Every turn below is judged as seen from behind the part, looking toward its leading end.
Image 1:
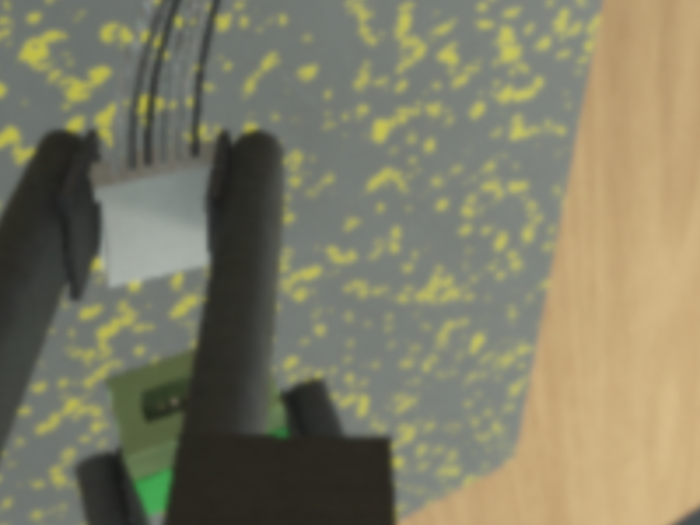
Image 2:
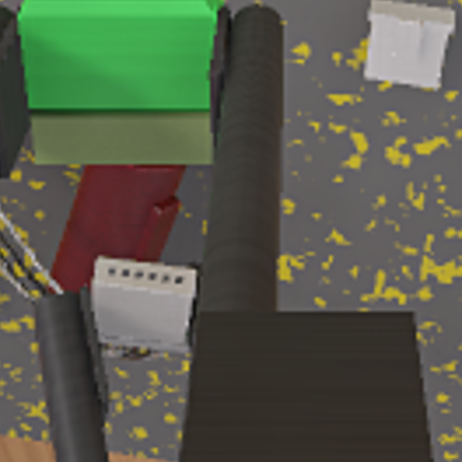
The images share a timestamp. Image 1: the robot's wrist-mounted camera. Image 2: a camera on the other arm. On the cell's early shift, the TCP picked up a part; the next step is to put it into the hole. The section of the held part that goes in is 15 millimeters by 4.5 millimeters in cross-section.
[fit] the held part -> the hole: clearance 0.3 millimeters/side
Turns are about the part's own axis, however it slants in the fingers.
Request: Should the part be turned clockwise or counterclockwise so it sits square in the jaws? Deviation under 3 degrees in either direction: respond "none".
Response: clockwise

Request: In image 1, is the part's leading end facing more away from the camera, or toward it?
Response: away
